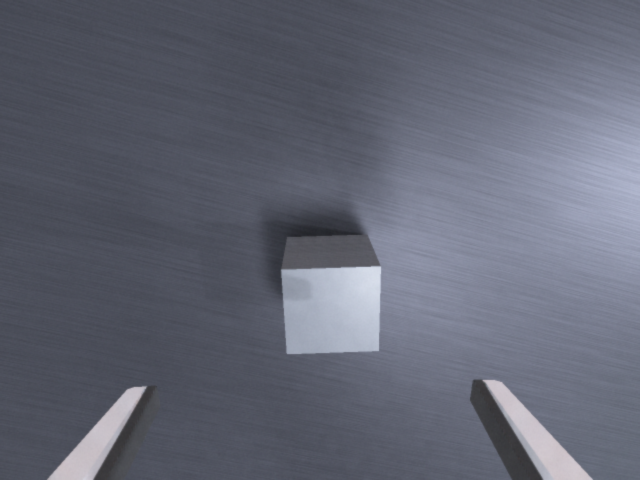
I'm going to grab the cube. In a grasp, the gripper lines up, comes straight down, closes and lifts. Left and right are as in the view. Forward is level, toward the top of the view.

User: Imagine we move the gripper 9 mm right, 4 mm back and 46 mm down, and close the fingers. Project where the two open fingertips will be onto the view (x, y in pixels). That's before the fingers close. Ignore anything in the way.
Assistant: [238, 309] and [443, 306]

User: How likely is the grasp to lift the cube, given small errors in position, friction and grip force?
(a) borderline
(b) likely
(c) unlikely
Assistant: b

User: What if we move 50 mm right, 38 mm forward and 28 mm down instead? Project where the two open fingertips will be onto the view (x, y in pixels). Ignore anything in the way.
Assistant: [372, 200] and [636, 197]

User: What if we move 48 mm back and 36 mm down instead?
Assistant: [216, 434] and [414, 430]
